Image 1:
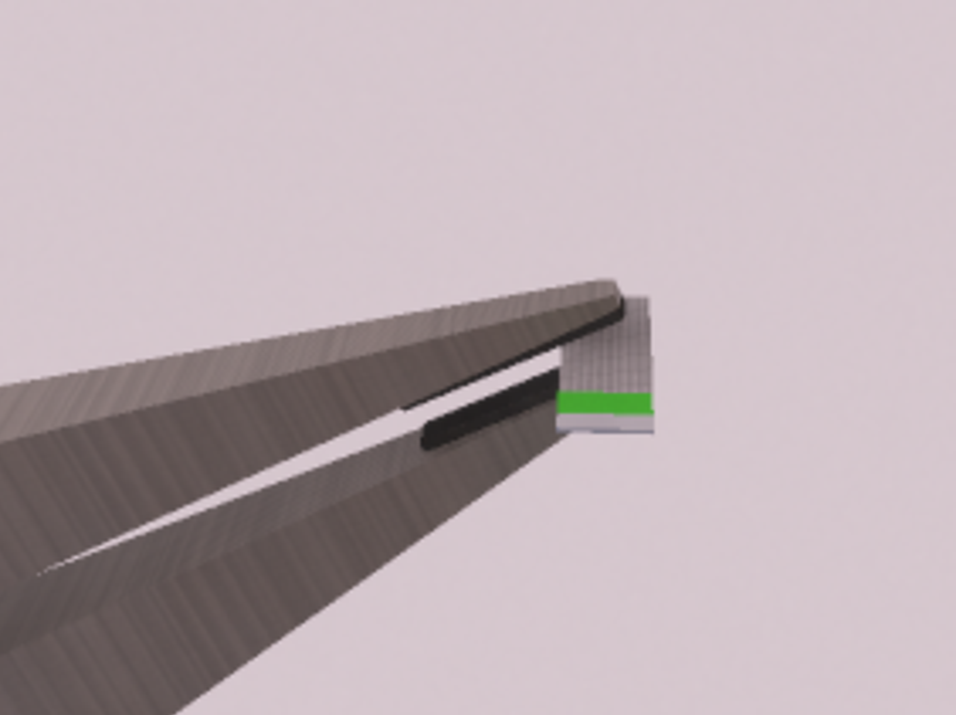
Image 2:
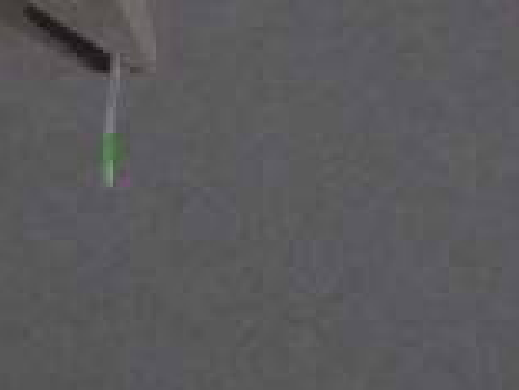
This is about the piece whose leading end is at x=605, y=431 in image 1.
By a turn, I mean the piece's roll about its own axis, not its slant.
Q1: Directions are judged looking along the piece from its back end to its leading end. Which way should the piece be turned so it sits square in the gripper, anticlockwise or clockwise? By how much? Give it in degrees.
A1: 27° clockwise
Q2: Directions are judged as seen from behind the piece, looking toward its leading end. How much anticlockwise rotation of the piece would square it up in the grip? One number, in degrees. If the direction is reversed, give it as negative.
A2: -27
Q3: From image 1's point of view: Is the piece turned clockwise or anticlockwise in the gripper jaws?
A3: clockwise
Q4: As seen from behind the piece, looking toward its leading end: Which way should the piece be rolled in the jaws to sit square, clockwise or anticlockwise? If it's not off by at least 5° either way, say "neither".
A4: clockwise
